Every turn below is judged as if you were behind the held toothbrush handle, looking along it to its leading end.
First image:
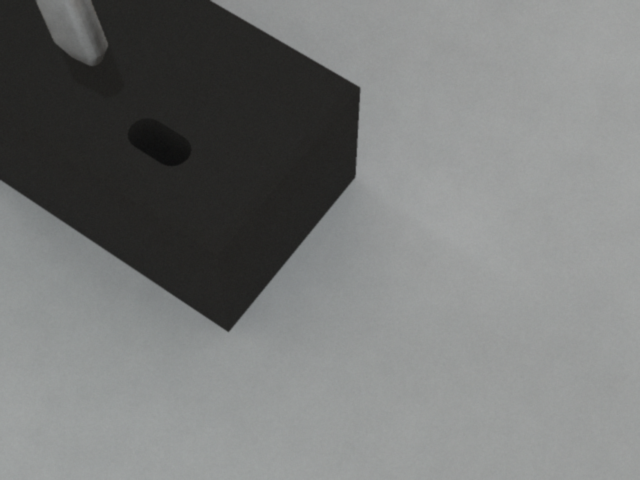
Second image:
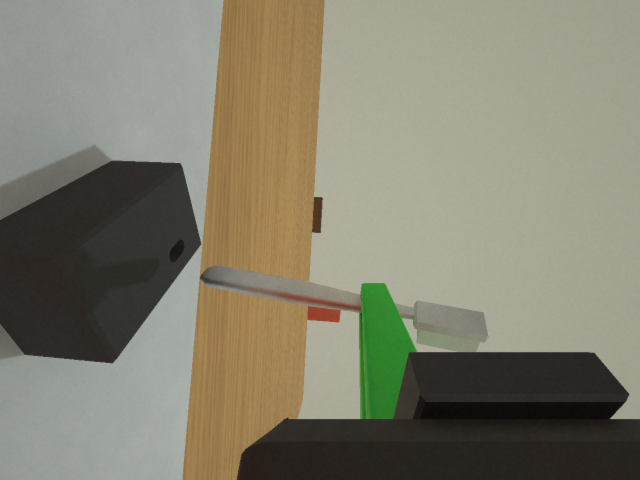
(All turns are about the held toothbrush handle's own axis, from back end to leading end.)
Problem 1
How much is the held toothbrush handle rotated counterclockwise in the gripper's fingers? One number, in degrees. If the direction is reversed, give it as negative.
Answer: 2
